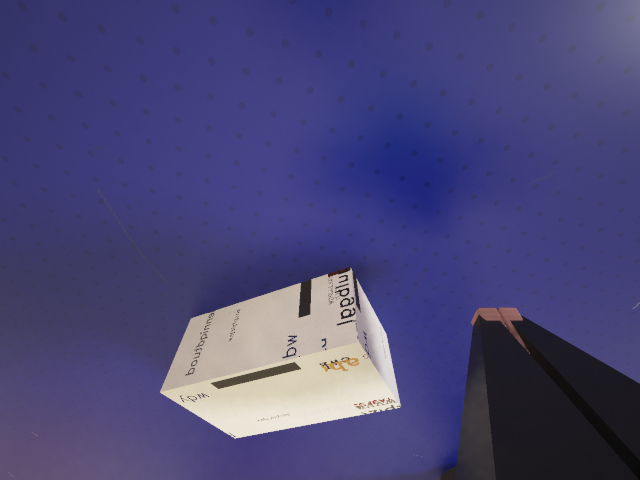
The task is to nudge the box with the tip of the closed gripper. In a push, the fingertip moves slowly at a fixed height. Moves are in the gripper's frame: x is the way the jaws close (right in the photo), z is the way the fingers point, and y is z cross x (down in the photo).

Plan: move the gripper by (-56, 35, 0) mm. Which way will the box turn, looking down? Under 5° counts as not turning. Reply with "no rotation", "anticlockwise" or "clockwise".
no rotation

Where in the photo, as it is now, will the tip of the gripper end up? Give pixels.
(314, 373)

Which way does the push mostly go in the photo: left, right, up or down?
left
